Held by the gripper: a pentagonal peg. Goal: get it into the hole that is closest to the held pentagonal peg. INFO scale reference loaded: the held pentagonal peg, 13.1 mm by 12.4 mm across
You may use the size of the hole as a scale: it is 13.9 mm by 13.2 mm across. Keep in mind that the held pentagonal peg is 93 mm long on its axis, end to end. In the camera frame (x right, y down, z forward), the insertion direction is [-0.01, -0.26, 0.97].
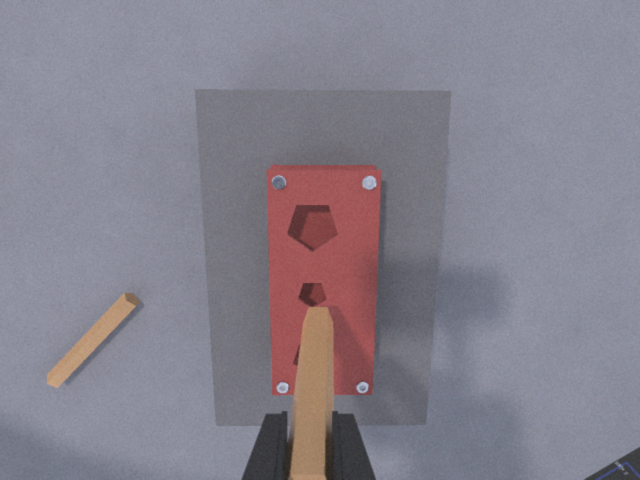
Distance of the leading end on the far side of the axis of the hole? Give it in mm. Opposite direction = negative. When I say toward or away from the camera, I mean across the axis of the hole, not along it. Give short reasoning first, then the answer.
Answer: Leading end at x=318, y=318, hole at x=312, y=294
Gap along the axis ≈ 20.7 mm
Pushed straight in, it lands at x=317, y=300
Its miss has a component of 5.6 px away from the camera
Scale that way ≈ 1.96 px/mm
Offset = 5.6 / 1.96 = 2.9 mm
So: 2.9
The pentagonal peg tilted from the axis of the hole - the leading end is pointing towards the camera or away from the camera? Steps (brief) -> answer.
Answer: If it were straight, the pentagonal peg would be seen about 25° from end-on
It's seen about 26° from end-on
Its back end leans 26 - 25 = 1° away from the camera, so its leading end points towards the camera
So: towards
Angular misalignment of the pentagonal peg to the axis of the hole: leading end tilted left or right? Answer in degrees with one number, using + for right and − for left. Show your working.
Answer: Leading end at x=318, y=318
50 mm back along its center line: x=314, y=387
If it were straight, that would be at x=319, y=383
The difference has a component of 5.7 px left
At about 3.05 px/mm, that's 5.7 / 3.05 = 1.9 mm
Its back end leans asin(1.9 / 50) = 2° that way, so its leading end points right
So: 2
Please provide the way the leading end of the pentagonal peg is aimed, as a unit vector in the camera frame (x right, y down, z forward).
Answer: [0.02, -0.28, 0.96]
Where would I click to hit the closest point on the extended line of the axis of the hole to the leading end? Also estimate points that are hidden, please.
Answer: x=312, y=312
